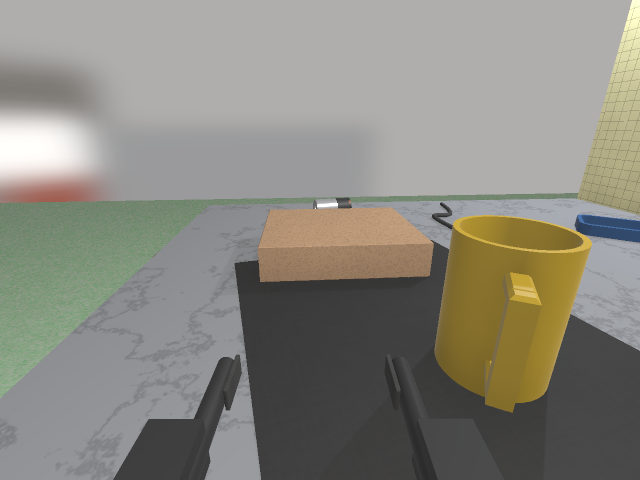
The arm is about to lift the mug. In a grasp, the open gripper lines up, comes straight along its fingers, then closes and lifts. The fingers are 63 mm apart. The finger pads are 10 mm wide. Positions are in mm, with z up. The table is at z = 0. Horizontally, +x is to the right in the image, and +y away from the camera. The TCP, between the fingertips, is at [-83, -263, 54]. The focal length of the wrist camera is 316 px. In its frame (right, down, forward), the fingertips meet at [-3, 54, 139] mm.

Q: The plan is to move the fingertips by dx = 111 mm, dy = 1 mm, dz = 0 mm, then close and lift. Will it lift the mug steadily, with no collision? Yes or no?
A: No

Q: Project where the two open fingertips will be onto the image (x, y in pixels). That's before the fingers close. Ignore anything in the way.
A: [493, 361] and [636, 361]

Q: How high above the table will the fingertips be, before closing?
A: 53 mm

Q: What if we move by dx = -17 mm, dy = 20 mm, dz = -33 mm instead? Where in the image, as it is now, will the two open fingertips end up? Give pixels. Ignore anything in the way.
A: [223, 387] and [341, 387]

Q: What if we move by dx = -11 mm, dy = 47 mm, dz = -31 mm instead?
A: [245, 349] and [348, 349]
